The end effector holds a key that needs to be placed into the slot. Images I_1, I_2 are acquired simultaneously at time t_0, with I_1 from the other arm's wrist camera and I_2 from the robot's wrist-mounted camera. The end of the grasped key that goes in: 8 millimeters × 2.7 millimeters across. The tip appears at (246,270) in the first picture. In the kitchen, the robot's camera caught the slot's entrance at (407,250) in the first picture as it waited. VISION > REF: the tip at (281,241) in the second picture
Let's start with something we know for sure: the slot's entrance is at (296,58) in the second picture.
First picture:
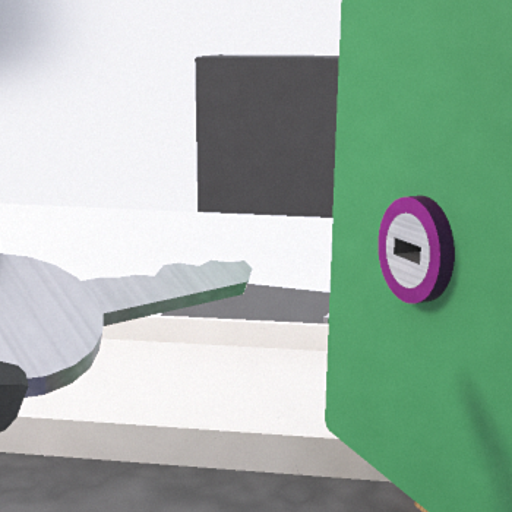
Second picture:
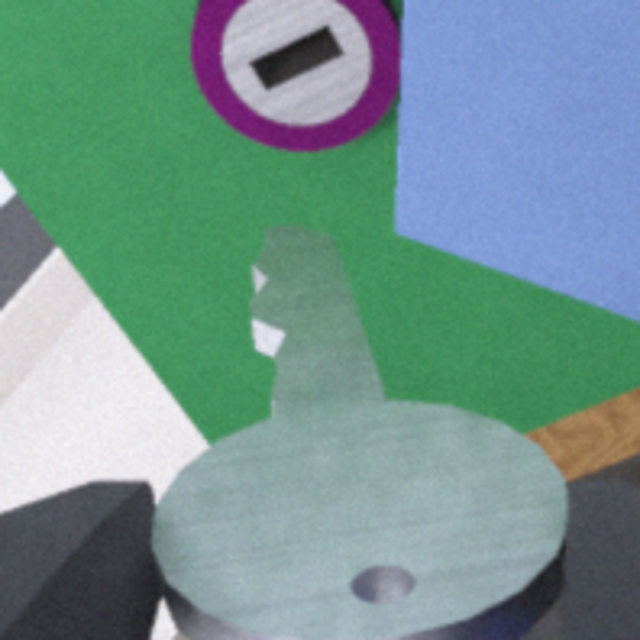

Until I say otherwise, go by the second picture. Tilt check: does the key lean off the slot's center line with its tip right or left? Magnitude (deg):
left, 10°
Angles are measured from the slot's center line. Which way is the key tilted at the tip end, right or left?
Left
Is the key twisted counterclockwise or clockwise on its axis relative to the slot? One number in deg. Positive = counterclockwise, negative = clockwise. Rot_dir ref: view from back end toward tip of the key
-25
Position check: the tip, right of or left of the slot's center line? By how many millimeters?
right, 1 mm
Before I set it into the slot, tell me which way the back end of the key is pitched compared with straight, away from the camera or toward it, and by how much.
Toward the camera by 6°
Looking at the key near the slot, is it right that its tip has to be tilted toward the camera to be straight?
Yes
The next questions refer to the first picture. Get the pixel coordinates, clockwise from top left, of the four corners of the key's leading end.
(244,260), (252,268), (248,281), (241,272)
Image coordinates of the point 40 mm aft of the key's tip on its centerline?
(24,317)
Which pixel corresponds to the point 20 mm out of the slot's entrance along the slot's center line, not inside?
(313,261)
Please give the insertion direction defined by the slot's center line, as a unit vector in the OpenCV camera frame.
[0.91, -0.14, 0.39]
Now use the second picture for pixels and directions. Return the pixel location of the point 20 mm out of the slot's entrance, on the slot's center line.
(284,163)
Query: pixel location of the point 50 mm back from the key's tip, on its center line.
(382,598)
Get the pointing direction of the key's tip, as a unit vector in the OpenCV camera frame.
[-0.25, -0.59, 0.77]
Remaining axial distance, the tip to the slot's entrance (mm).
33 mm
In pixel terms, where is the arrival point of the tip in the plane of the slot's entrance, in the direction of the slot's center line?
(302,55)
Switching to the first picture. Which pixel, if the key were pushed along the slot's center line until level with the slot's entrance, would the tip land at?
(409,251)
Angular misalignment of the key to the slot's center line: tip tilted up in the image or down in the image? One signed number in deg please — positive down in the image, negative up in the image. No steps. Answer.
-4
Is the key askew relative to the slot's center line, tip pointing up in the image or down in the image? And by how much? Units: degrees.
up, 4°
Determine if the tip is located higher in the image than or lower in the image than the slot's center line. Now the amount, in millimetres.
0 mm
